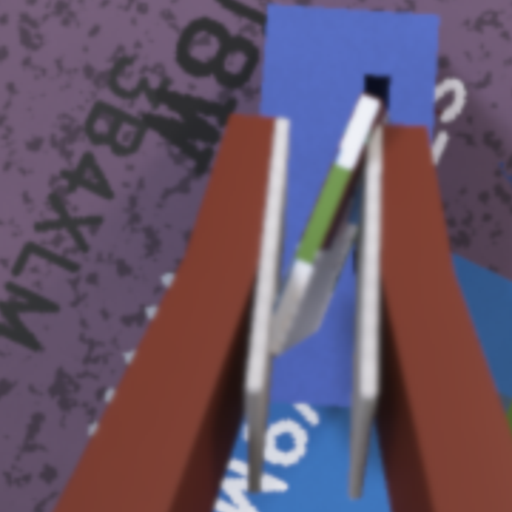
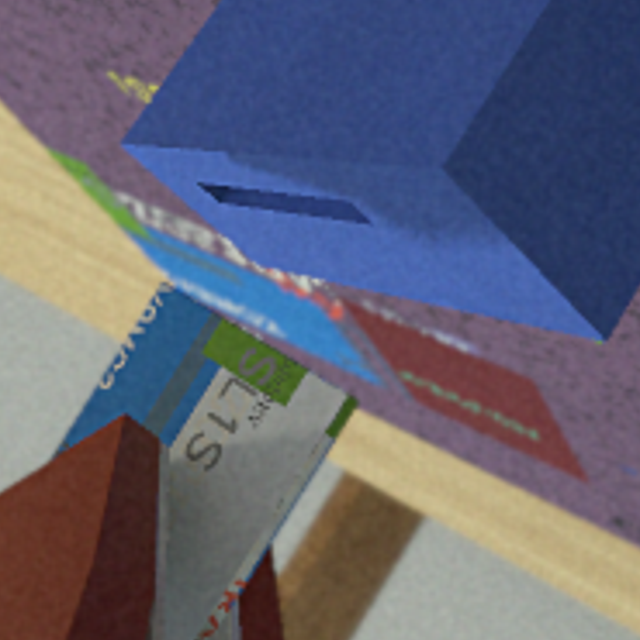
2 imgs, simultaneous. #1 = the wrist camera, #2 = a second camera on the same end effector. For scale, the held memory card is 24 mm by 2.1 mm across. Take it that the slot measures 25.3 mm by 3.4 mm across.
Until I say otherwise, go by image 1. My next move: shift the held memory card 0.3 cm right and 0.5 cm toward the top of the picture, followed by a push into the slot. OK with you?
No. Tilt the held memory card's rear end 6° right and 8° toward the bottom of the picture, pivoting on its leading end. Roll it 19° counterclockwise, as seen from its rear end. Then make that move, and guide it straight in.
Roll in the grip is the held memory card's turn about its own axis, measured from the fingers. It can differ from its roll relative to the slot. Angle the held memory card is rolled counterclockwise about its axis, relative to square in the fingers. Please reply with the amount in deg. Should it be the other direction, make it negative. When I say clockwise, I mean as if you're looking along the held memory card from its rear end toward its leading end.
-19
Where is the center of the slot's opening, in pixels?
[371, 174]
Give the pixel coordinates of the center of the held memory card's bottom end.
[350, 227]
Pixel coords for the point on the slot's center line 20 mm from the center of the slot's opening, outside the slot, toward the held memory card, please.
[378, 188]
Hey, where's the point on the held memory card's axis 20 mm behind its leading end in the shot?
[333, 224]
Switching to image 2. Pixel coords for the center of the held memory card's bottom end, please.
[255, 336]
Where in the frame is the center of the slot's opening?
[277, 202]
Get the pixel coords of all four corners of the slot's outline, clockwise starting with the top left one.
[196, 182], [349, 201], [375, 225], [218, 202]
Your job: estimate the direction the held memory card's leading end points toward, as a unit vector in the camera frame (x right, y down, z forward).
[0.53, -0.85, 0.02]
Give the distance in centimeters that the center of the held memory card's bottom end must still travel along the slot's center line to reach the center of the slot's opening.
1.2 cm
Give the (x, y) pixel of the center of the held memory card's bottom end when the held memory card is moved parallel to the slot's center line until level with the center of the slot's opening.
[329, 223]
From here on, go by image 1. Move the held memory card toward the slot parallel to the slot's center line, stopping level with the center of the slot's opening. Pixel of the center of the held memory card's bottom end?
[348, 214]
